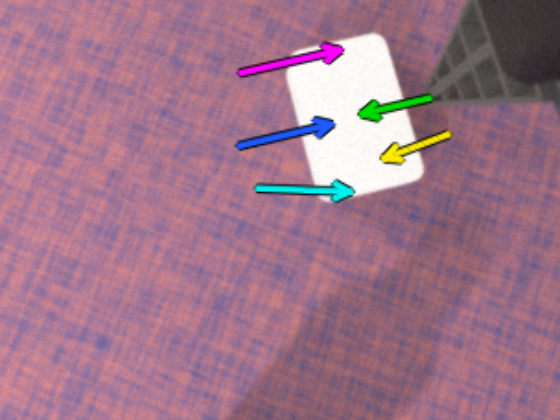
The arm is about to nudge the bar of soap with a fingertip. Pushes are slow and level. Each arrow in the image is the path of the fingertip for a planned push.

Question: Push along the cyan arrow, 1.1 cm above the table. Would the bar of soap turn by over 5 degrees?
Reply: Yes
